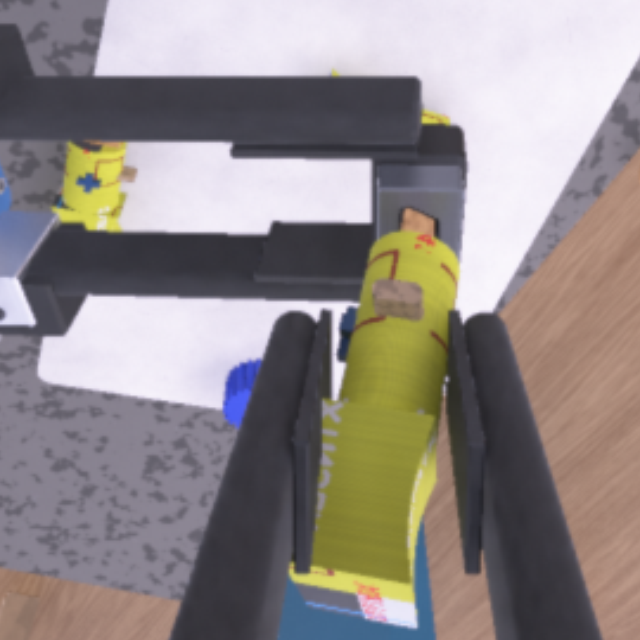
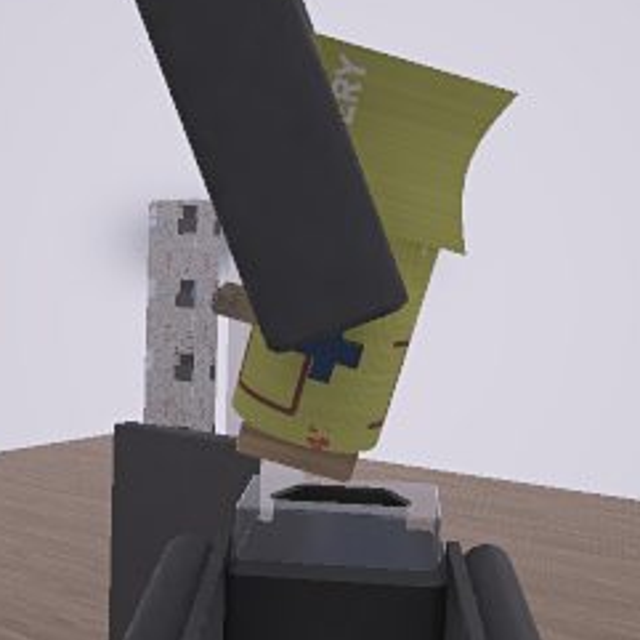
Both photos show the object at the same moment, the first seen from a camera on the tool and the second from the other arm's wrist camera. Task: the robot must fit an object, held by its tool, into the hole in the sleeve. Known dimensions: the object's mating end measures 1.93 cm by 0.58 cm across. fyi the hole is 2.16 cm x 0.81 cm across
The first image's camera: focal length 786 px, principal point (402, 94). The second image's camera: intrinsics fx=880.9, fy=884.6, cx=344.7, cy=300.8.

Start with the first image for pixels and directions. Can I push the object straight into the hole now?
Not yet. Swing the object's back end 10.5 deg to the right and 14.1 deg nearer to the camera, pivoting on its tip. Move the object 0.80 cm further from the camera. Then guide it straight in.
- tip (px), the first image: (420, 235)
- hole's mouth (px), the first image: (418, 246)
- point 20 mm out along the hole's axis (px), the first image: (421, 317)
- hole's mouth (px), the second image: (341, 494)
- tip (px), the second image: (293, 460)
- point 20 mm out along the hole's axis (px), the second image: (346, 373)
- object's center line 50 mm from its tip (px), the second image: (380, 164)
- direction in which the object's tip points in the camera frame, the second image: [-0.27, 0.92, 0.27]
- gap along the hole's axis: 0.53 cm
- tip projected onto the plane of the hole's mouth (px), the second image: (292, 491)
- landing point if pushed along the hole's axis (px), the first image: (419, 218)
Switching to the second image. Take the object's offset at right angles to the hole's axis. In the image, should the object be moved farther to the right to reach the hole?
Yes
